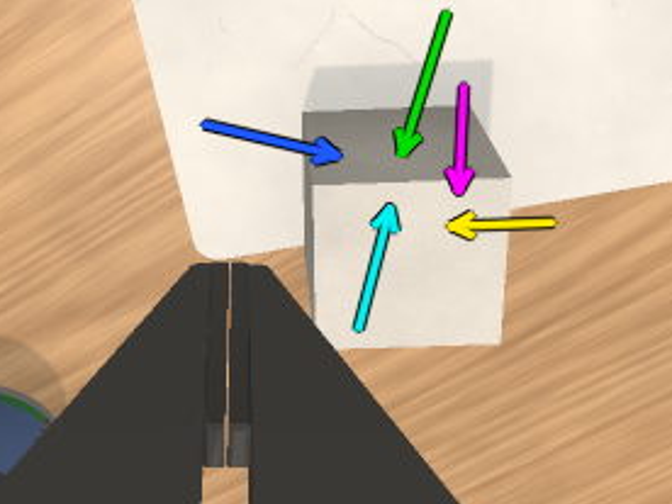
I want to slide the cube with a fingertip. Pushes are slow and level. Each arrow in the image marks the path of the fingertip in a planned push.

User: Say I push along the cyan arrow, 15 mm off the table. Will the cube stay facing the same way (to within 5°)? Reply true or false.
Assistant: true
